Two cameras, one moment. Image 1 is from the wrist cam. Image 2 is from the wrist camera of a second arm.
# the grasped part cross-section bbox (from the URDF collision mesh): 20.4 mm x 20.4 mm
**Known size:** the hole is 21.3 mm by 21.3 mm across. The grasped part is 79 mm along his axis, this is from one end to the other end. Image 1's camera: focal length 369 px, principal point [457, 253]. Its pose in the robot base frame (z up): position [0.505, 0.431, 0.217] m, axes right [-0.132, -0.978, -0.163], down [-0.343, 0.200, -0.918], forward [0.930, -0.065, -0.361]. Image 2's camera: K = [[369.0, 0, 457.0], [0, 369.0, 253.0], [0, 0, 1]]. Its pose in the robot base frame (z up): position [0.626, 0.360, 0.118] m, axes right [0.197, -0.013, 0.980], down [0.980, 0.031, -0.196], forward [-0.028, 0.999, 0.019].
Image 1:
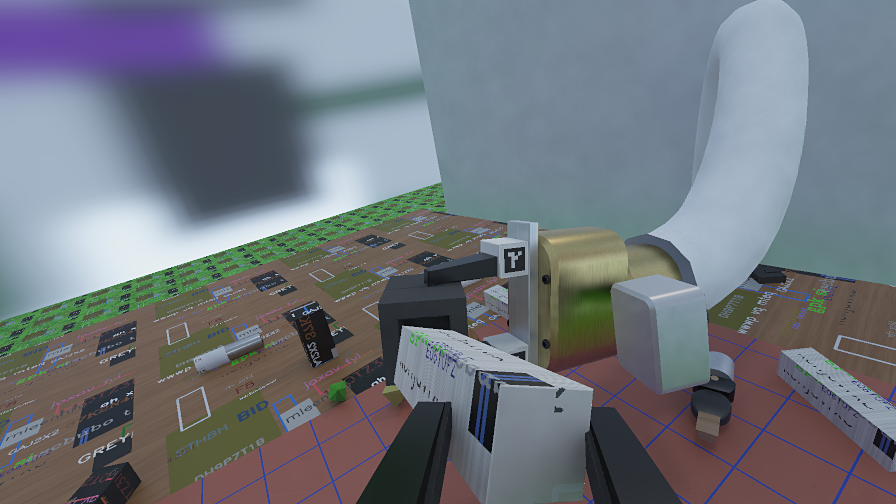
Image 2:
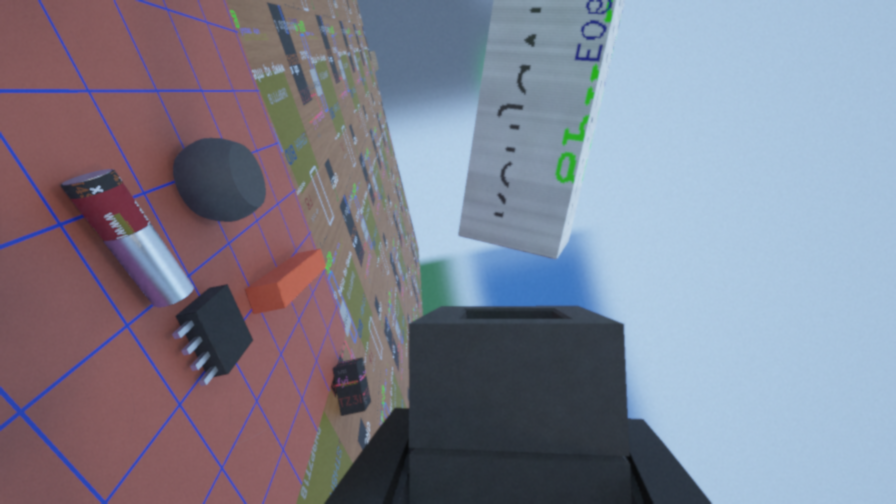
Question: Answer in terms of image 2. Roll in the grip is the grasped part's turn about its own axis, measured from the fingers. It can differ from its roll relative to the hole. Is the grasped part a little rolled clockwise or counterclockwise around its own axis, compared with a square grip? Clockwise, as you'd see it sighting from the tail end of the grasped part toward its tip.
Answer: Clockwise

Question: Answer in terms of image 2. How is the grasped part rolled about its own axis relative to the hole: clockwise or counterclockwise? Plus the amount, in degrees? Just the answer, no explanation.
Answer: 15° clockwise

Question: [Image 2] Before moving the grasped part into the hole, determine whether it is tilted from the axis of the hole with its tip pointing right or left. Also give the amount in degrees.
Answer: 12° left

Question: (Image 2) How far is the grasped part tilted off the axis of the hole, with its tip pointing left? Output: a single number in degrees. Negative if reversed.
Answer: 12

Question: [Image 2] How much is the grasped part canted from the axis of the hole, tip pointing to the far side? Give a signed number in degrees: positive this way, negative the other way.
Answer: 18
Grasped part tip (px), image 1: [424, 355]
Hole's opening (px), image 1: [425, 342]
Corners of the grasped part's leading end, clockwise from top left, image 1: [402, 325], [453, 330], [445, 384], [393, 381]
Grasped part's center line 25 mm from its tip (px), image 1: [445, 371]
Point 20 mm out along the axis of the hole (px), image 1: [424, 364]
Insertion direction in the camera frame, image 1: [-0.07, -0.17, 0.98]
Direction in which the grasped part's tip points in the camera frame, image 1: [-0.36, 0.05, 0.93]
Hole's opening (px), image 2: [509, 312]
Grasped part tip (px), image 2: [516, 239]
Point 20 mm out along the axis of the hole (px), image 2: [507, 222]
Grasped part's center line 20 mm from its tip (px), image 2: [535, 147]
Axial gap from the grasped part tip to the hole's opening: 16.2 mm
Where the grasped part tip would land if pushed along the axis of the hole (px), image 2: [518, 312]
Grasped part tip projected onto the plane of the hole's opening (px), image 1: [424, 338]
